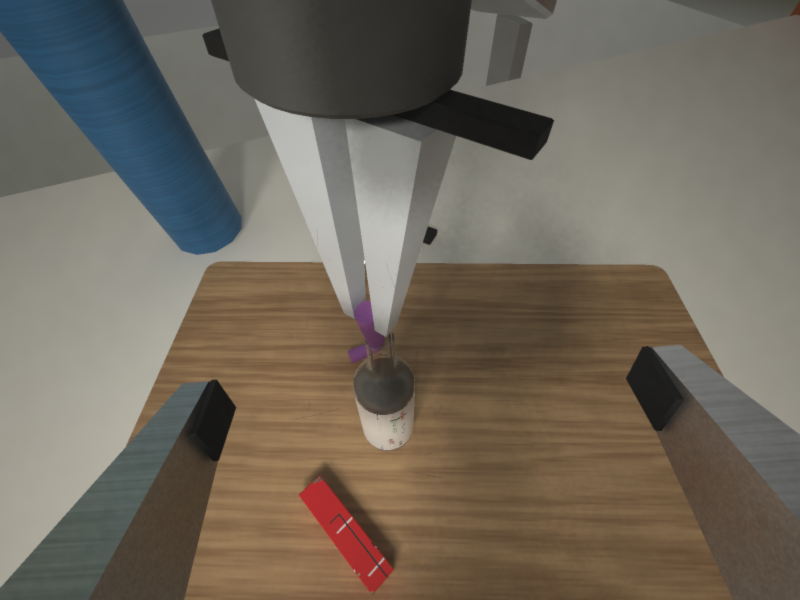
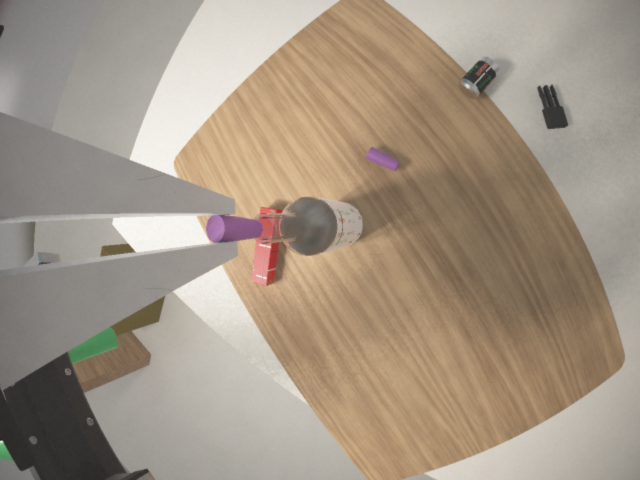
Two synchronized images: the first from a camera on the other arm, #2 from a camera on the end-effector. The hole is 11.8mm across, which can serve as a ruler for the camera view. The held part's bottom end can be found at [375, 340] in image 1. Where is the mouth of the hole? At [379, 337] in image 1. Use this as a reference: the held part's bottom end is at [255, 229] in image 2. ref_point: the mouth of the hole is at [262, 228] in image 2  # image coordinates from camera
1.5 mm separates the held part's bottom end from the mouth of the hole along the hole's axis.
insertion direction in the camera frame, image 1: [0.01, 0.62, 0.79]
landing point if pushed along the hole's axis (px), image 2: [257, 228]
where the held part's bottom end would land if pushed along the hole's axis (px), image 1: [376, 341]

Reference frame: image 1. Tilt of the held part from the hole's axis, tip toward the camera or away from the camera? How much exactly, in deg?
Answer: 3 deg away

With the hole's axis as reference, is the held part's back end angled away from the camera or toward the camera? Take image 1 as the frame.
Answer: toward

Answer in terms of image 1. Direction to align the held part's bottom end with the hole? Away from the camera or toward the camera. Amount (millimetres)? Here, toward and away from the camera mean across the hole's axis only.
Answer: 2.5 mm away
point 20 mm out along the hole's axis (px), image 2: [238, 229]
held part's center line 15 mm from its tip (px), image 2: [234, 228]
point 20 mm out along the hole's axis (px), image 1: [377, 315]
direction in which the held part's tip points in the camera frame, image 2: [0.47, -0.02, 0.88]
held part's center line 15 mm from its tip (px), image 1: [371, 325]
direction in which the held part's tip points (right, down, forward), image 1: [0.10, 0.56, 0.82]

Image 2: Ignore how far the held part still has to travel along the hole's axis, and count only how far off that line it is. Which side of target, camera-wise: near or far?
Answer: Far.

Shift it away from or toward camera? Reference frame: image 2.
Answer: Toward
